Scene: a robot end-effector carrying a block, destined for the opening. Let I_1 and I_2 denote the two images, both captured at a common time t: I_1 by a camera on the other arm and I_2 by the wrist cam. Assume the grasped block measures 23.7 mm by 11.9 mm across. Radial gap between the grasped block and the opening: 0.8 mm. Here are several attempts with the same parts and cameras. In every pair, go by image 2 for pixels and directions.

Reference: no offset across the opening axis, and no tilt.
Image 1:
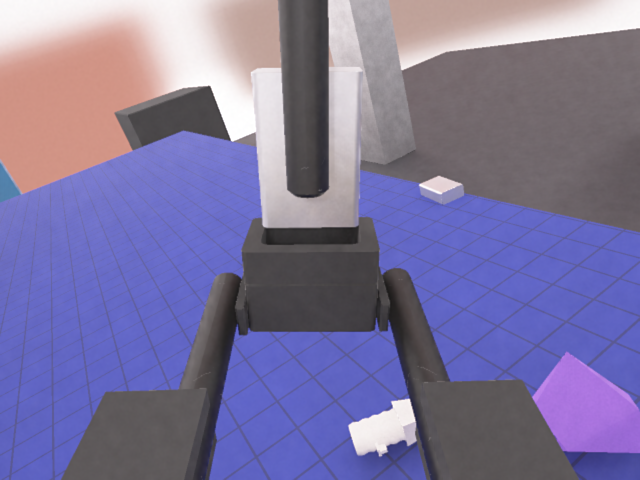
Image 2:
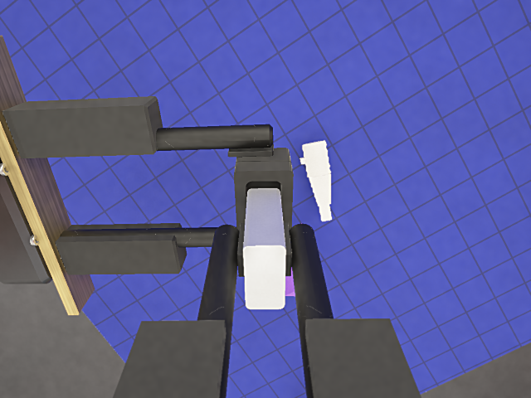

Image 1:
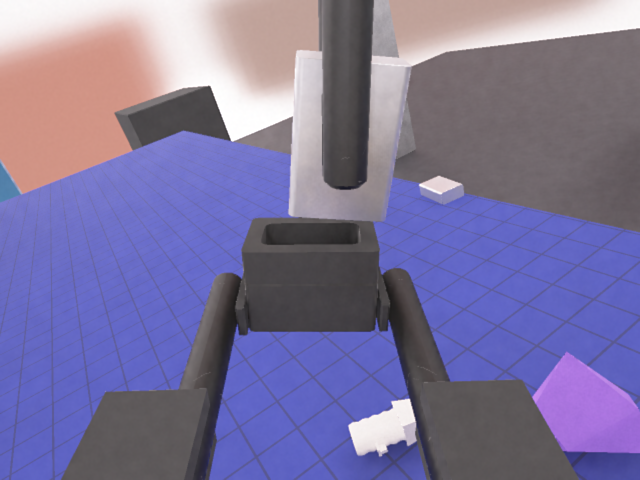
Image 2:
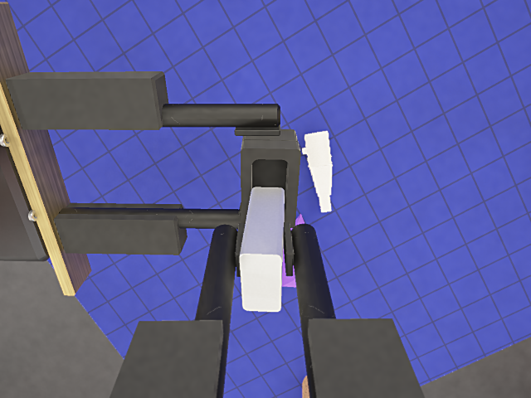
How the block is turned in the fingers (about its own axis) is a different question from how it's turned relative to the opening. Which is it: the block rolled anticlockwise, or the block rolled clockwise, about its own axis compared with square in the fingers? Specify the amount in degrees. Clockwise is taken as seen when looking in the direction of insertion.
0 degrees

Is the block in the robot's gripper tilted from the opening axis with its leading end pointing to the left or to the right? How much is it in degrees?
Right, 4 degrees

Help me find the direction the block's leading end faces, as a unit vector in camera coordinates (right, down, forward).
[0.07, -0.57, 0.82]

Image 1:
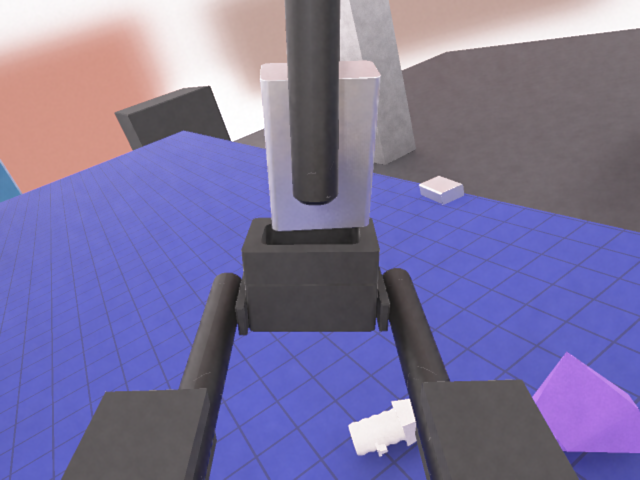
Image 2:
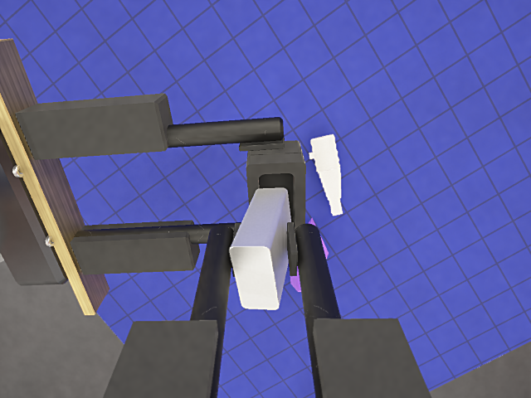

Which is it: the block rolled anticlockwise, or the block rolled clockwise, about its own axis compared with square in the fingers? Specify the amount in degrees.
Anticlockwise, 7 degrees

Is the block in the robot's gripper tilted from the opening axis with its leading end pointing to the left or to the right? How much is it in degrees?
Right, 11 degrees

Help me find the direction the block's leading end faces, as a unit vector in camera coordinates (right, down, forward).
[0.19, -0.50, 0.84]
